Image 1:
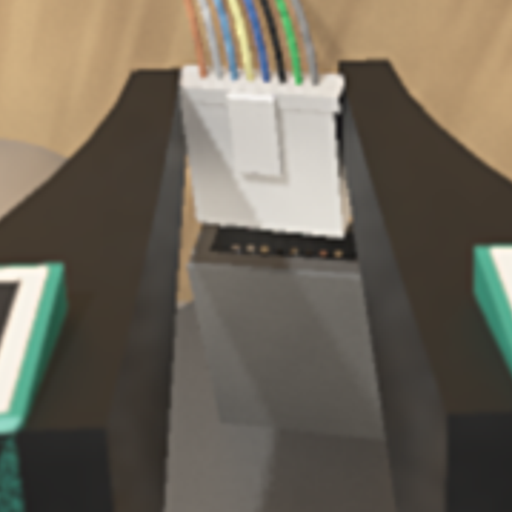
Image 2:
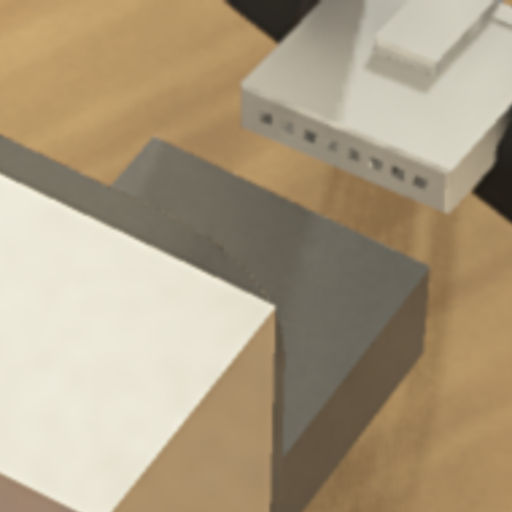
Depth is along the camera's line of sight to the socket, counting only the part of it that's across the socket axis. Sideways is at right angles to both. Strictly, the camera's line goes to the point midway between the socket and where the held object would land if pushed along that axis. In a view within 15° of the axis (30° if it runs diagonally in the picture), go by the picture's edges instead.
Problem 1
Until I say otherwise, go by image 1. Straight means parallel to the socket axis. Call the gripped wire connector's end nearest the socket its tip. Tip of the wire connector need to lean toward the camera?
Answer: No
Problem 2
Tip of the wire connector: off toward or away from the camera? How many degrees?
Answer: Toward, 6°
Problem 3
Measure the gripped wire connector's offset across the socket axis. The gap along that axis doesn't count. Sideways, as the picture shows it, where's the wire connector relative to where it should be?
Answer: Too far left
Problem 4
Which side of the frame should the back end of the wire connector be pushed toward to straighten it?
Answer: Left
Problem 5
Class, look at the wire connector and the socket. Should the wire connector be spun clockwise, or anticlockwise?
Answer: anticlockwise
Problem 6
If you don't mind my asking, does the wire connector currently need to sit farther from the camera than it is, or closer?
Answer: farther
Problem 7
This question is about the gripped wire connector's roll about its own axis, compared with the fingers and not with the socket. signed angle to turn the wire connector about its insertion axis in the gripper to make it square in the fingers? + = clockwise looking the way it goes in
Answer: -18°
